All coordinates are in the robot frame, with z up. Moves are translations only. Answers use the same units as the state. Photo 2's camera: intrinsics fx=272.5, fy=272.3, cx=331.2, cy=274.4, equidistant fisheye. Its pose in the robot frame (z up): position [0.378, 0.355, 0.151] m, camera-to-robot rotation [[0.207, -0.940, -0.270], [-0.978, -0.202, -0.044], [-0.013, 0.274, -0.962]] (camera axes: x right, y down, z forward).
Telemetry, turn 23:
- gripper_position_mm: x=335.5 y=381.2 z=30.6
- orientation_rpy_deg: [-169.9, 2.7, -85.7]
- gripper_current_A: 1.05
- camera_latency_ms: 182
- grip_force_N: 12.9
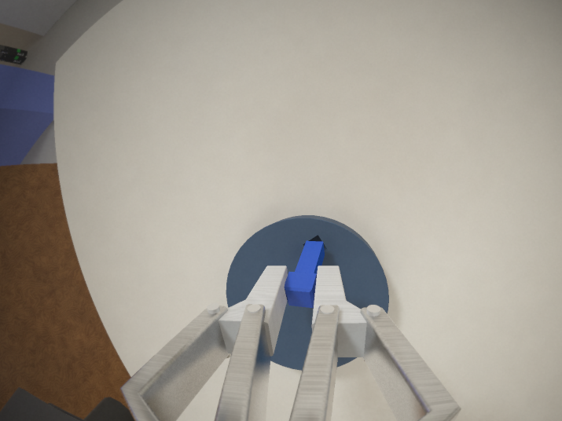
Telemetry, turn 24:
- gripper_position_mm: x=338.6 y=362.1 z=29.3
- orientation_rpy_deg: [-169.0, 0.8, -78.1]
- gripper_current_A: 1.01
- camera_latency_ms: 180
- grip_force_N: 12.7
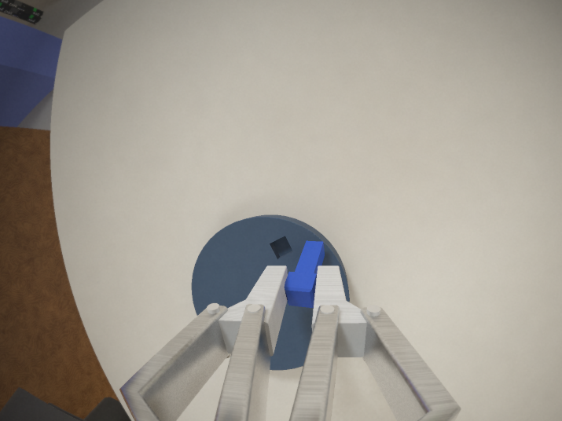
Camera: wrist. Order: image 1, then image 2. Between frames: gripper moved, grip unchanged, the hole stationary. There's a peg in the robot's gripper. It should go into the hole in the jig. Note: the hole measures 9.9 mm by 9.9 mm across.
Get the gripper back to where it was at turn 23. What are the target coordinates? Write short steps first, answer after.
Now at x=338.6 y=362.1 z=29.3
Move by x=-3.1 y=19.1 z=1.3
x: 338.6 - 3.1 = 335.5
y: 362.1 + 19.1 = 381.2
z: 29.3 + 1.3 = 30.6
Final answer: x=335.5 y=381.2 z=30.6
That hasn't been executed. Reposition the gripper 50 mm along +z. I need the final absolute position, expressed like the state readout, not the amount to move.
x=338.6 y=362.1 z=79.3
